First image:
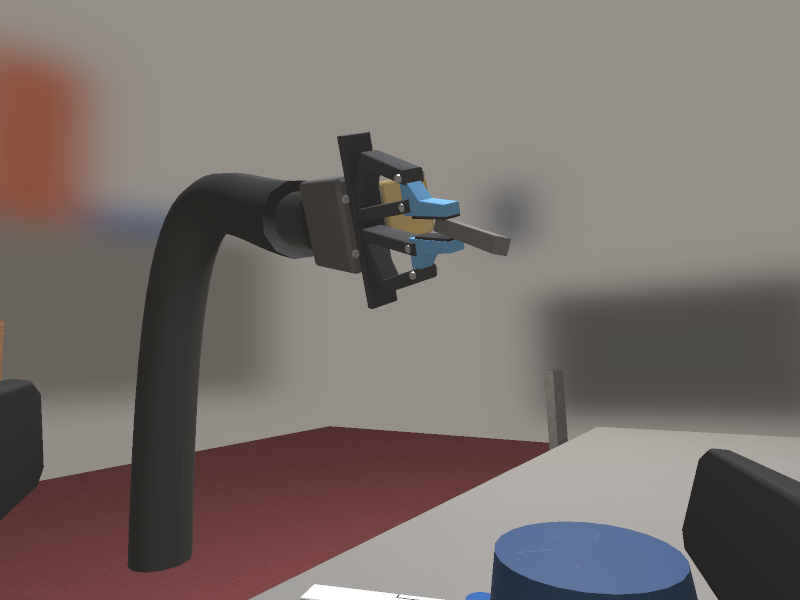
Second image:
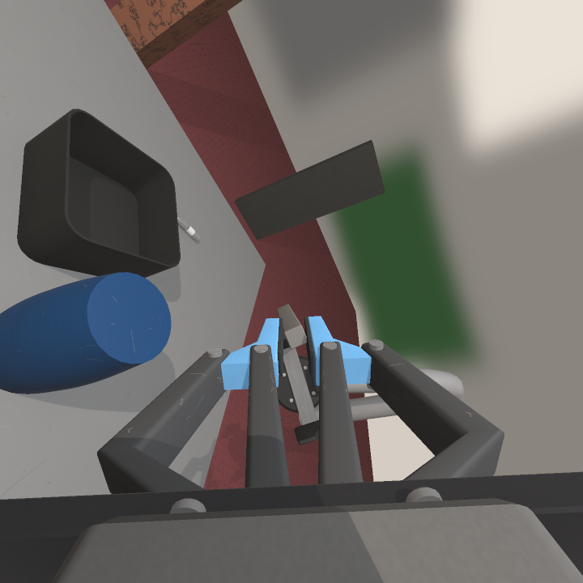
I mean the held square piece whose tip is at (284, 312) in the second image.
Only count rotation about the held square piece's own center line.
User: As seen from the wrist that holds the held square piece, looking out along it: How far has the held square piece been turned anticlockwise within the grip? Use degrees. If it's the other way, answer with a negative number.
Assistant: +20.0
